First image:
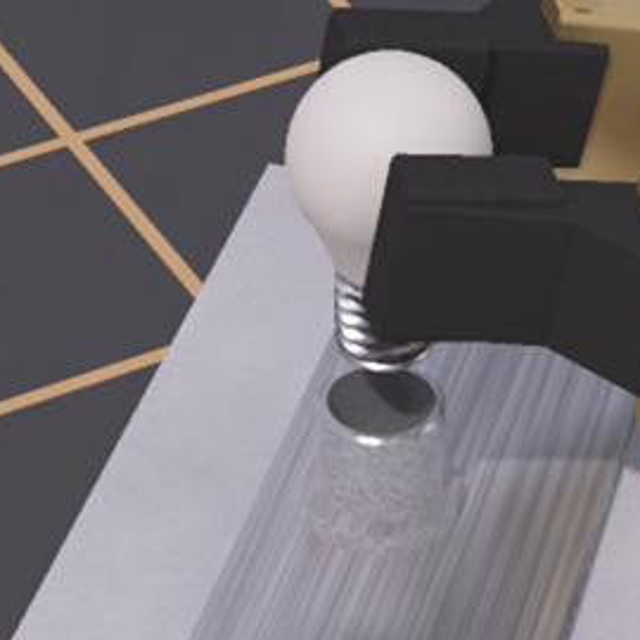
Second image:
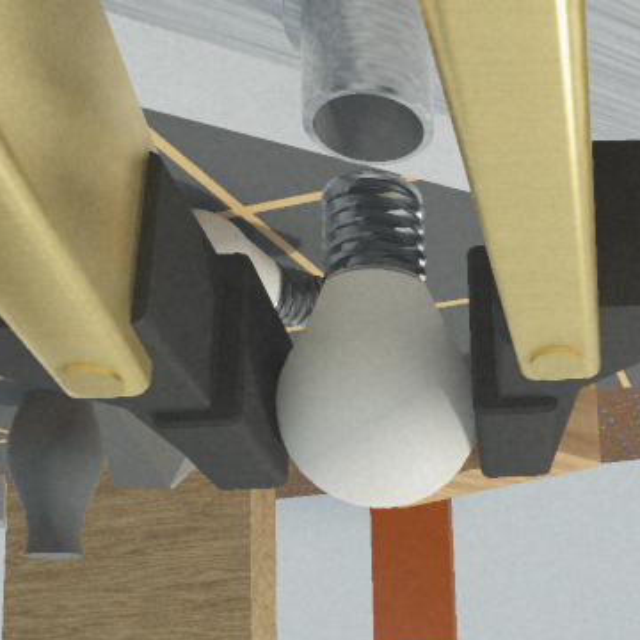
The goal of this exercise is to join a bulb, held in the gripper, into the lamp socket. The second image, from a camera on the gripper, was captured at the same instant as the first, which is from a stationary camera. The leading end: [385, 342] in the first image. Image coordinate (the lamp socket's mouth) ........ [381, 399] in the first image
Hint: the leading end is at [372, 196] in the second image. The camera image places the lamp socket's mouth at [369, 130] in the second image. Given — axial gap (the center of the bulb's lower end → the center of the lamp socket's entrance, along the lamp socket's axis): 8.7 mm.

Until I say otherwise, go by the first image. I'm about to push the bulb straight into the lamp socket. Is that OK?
Yes. It's lined up and straight, so guide it straight in.
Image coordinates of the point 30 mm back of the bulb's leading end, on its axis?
[388, 123]
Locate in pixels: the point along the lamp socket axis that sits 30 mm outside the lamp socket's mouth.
[384, 188]
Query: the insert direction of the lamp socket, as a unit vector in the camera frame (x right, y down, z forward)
[0.04, 0.73, 0.68]
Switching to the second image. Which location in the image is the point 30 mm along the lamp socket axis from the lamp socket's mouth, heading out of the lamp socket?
[376, 370]
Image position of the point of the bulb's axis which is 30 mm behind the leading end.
[381, 444]
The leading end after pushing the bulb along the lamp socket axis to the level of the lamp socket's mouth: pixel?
[370, 128]
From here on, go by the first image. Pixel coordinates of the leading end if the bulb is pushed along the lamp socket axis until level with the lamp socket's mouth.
[384, 400]
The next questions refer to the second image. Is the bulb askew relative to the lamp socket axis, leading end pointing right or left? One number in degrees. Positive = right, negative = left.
0
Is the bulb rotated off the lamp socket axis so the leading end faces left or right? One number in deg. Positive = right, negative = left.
0
